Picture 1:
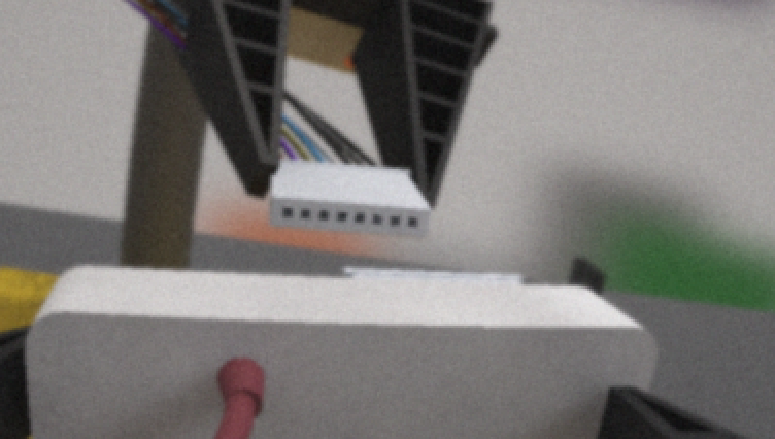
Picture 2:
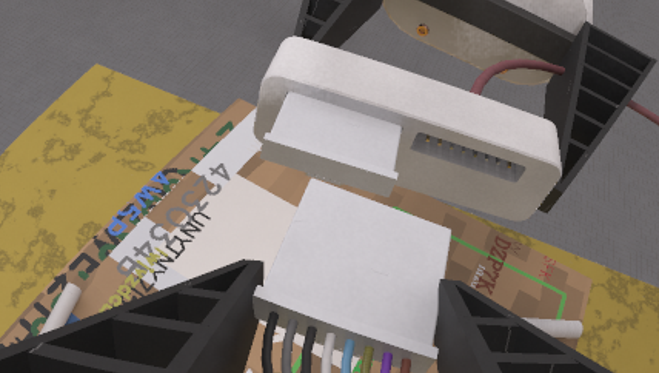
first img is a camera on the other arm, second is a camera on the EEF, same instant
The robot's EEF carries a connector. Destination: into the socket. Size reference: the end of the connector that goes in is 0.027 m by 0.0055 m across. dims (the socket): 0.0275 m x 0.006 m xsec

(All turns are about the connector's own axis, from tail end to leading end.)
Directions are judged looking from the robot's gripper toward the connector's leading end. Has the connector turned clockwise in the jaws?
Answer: yes
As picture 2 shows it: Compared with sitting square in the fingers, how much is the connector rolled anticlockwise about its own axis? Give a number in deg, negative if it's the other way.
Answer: -11
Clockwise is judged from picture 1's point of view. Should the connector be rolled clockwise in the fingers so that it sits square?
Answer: yes
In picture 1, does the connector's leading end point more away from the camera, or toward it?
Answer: toward
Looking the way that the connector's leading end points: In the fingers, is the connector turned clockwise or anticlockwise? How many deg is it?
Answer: 11 degrees clockwise
